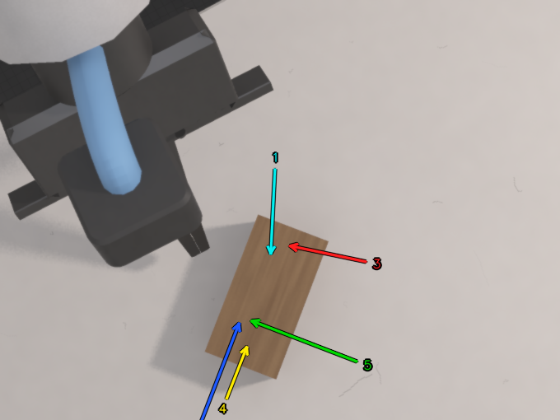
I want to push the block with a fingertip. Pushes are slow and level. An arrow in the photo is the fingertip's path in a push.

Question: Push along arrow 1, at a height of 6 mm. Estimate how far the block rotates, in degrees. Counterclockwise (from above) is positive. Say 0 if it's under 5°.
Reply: 0
